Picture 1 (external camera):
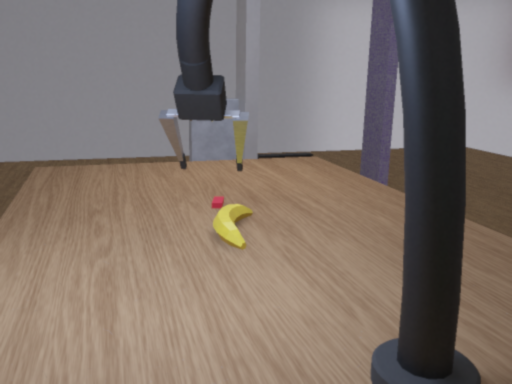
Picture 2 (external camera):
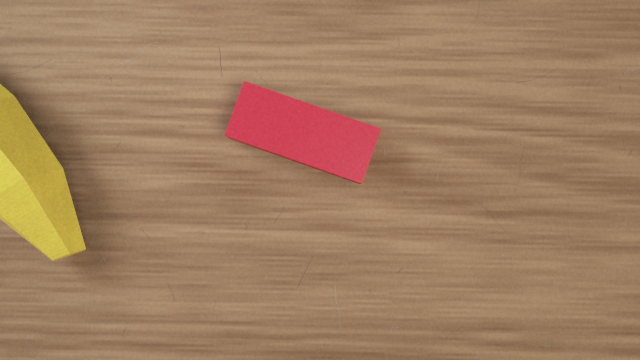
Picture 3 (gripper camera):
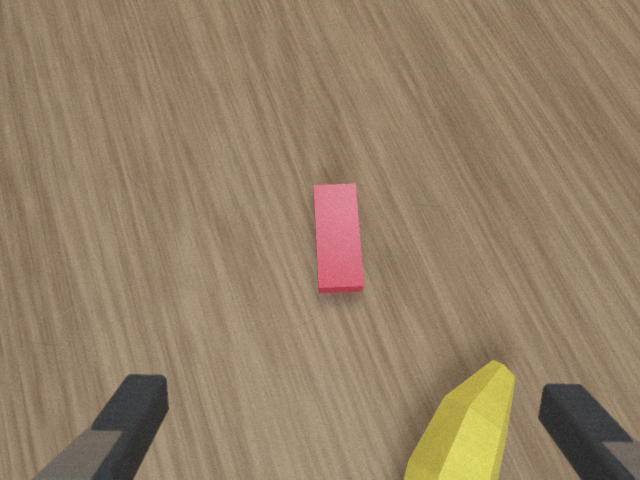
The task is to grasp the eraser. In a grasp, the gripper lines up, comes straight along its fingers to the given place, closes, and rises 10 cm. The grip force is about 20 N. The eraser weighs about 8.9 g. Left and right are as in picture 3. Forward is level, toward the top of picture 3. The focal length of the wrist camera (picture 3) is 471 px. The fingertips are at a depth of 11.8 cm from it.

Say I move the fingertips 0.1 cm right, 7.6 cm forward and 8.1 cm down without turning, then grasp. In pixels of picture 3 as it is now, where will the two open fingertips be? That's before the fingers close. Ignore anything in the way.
[239, 227] and [438, 232]

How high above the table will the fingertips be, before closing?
0.9 cm

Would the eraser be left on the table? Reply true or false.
false

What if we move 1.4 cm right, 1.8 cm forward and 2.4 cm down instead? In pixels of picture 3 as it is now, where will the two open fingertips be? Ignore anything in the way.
[243, 334] and [541, 341]

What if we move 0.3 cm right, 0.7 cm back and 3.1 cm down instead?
[204, 421] and [506, 428]

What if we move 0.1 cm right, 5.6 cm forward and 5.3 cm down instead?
[225, 249] and [460, 254]

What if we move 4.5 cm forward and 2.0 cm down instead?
[201, 249] and [489, 256]

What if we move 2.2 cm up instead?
[136, 390] and [588, 400]

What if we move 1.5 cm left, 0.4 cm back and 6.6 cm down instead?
[178, 410] and [423, 415]
